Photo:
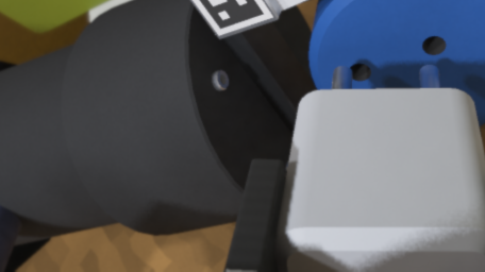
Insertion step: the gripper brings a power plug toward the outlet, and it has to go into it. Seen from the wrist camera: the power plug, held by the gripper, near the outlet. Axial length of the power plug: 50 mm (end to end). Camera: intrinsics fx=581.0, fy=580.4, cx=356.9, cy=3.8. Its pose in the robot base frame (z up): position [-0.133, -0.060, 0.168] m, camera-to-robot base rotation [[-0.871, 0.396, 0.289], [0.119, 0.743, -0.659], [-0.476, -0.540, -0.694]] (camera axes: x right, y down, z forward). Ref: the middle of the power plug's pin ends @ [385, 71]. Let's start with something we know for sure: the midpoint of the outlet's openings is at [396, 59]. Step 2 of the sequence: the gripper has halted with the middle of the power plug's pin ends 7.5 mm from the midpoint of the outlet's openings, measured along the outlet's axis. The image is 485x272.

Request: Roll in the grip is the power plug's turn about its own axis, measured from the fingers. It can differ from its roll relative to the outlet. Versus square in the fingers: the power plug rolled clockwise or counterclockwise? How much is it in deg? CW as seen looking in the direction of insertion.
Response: counterclockwise, 3°
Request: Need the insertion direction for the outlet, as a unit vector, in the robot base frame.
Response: [0.00, -0.95, -0.32]
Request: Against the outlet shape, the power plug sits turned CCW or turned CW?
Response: CW
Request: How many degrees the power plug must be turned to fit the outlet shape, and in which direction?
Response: 23° counterclockwise
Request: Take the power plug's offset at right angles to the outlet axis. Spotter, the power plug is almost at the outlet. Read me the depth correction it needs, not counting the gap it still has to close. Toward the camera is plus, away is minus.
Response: -2 mm
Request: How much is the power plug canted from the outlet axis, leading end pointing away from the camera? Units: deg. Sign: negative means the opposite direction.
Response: 0
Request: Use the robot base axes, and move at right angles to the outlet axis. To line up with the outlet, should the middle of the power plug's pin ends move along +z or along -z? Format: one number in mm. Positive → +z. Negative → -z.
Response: -3
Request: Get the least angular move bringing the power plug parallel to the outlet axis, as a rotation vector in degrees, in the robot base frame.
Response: [0, 0, 0]
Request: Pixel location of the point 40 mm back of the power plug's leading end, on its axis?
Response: [387, 226]
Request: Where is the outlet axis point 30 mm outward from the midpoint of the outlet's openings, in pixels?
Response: [399, 155]
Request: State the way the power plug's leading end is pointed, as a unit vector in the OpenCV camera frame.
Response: [0.03, -0.53, 0.85]
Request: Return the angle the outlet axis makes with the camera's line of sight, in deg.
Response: 38°
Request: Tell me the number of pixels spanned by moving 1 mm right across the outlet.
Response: 4.3
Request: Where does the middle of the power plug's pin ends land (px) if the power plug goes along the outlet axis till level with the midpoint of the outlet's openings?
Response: [385, 51]
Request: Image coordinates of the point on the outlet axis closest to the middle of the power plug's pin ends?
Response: [396, 79]
